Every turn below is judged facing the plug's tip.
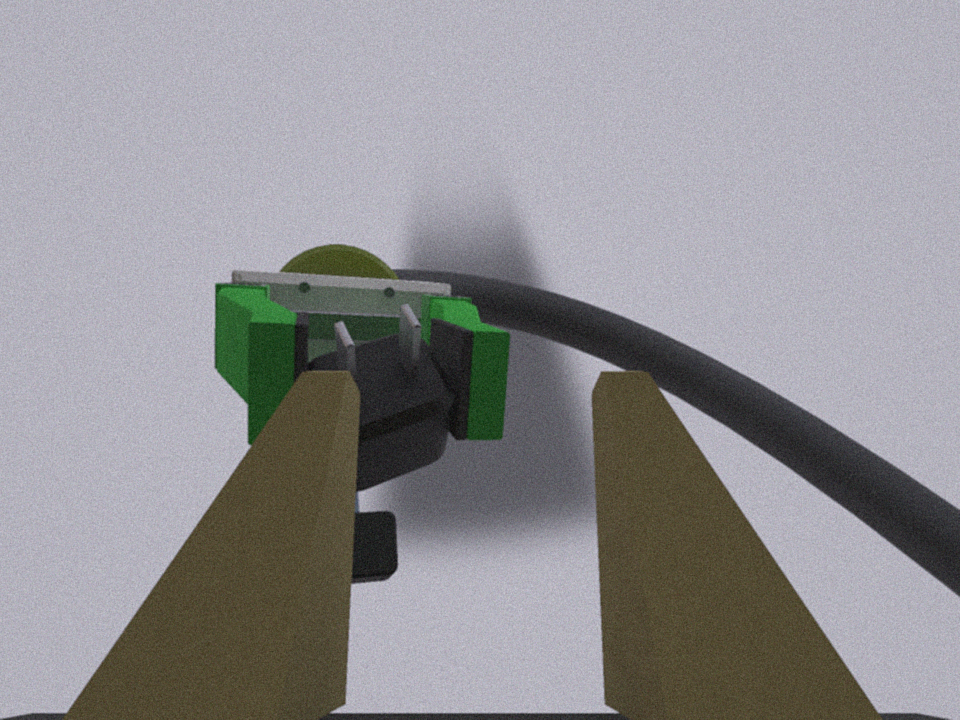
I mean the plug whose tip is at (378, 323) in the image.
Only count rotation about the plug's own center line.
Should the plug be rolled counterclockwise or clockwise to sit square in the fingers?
Clockwise
